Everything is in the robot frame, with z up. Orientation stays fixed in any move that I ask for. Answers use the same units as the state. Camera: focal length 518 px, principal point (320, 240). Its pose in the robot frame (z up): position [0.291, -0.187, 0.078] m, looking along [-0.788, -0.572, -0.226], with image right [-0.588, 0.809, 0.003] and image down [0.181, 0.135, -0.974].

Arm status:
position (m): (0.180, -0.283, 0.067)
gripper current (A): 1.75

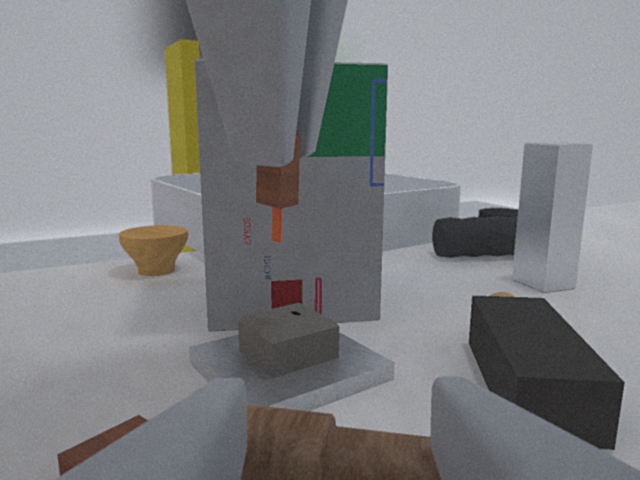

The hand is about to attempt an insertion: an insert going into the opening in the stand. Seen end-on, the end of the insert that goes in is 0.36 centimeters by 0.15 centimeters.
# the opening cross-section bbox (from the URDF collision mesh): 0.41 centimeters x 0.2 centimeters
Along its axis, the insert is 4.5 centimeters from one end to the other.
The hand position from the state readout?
(0.180, -0.283, 0.067)

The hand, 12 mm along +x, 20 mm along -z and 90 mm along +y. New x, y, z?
(0.192, -0.193, 0.047)
